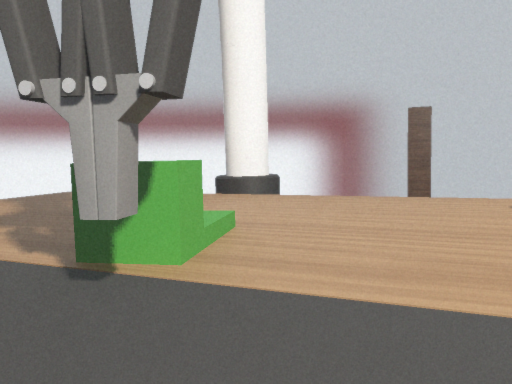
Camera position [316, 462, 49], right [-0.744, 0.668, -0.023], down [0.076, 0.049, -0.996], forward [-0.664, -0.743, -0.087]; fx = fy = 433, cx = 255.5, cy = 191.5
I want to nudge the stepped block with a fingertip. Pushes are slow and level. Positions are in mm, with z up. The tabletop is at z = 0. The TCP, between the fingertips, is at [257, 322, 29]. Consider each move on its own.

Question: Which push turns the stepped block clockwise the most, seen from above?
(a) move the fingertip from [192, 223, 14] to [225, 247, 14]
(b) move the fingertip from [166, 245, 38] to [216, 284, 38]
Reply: (b)

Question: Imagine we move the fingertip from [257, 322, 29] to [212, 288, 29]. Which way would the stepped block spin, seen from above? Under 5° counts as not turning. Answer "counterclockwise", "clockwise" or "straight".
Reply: counterclockwise

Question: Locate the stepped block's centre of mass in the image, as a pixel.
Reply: [156, 215]

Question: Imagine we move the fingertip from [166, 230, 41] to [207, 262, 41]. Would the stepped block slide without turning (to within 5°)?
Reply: Yes.

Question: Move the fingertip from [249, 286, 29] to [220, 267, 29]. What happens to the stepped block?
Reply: It slides along with almost no turn.

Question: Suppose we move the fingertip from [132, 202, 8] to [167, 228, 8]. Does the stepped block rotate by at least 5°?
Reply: No

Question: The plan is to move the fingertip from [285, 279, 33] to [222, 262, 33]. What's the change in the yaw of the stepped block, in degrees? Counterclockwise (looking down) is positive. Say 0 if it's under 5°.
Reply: 0

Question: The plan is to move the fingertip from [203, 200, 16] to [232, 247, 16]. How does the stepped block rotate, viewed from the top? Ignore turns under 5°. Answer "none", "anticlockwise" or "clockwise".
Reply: anticlockwise

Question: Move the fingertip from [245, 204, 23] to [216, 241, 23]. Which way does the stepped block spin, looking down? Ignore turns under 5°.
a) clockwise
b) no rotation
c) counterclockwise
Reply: b

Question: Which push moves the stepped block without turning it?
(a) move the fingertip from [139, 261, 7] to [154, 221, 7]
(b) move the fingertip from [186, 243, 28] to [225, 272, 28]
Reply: (b)

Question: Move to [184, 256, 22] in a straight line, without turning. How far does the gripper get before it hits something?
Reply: About 42 mm

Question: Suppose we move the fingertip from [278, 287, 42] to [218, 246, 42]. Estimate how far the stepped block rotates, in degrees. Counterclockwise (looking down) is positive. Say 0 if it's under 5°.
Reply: -16

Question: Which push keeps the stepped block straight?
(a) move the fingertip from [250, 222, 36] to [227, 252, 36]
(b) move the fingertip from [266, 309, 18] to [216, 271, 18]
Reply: (b)

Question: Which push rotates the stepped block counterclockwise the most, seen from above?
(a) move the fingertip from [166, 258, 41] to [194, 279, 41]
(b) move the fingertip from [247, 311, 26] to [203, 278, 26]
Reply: (b)

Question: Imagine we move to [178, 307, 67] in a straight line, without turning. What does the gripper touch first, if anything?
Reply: Nothing
